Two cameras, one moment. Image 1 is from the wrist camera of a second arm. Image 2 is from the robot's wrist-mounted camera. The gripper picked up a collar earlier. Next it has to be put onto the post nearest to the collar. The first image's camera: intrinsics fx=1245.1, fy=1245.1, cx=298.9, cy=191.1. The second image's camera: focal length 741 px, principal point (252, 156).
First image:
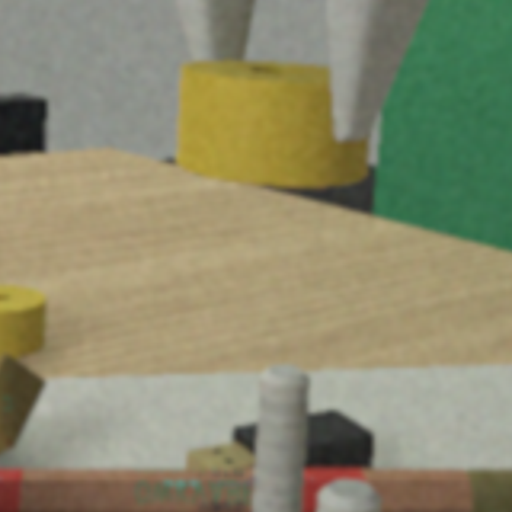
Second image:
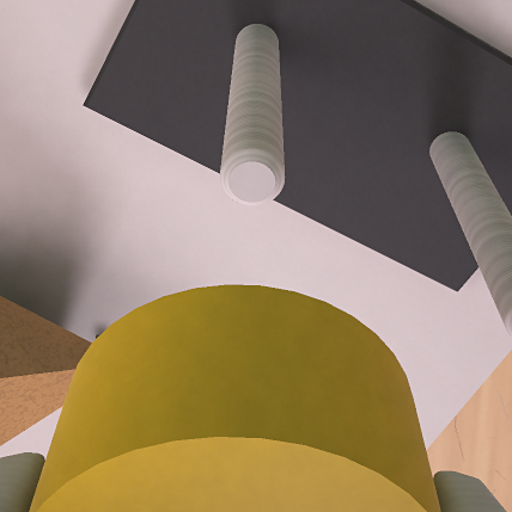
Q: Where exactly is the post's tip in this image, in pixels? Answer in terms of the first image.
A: (285, 370)
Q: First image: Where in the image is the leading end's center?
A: (272, 168)
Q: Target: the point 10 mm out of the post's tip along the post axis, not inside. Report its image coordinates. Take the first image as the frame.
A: (289, 303)
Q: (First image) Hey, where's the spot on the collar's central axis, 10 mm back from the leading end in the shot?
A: (276, 95)
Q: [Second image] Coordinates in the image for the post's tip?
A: (252, 182)
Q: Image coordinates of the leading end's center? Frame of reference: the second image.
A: (240, 421)
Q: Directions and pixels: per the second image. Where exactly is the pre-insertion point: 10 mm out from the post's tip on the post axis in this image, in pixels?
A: (250, 231)
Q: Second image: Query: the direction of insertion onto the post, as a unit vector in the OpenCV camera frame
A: [0.02, -0.45, 0.89]
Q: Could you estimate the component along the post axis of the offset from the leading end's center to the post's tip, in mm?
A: 29.9 mm
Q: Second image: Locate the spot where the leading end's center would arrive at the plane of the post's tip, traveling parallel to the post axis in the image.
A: (248, 216)
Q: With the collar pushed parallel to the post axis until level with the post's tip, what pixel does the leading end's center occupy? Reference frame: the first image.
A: (260, 375)
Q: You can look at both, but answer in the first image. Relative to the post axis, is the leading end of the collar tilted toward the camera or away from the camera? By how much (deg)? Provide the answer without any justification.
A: 0°
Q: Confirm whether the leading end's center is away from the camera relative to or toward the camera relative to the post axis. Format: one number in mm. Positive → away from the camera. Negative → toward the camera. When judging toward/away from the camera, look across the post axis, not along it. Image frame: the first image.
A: -2.6
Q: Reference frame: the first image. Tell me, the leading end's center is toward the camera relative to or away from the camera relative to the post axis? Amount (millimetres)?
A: toward, 2.6 mm
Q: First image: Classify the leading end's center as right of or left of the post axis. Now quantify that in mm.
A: left, 3.6 mm
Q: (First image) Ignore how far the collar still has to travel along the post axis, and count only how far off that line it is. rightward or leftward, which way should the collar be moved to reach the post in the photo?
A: rightward
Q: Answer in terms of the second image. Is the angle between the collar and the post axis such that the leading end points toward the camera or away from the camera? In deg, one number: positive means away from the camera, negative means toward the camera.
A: 0
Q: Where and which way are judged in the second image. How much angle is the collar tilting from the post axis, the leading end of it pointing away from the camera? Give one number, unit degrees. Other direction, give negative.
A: 0
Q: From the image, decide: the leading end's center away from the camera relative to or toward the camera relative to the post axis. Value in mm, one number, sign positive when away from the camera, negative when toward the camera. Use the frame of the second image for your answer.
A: 4.4
